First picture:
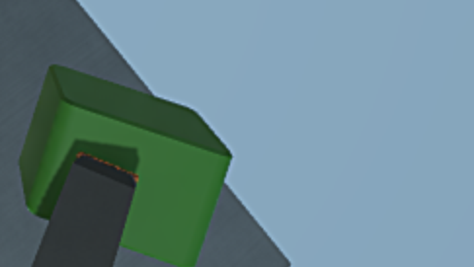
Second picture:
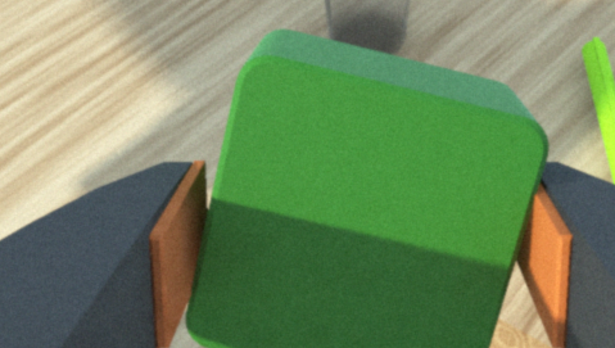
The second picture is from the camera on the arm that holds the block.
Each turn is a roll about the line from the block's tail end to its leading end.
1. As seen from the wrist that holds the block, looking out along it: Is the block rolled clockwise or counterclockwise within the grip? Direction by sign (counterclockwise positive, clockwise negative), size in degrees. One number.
-14
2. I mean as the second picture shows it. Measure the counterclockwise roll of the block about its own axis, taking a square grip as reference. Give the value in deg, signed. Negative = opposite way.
-14
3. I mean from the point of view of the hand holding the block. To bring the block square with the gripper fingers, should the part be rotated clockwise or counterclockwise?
counterclockwise
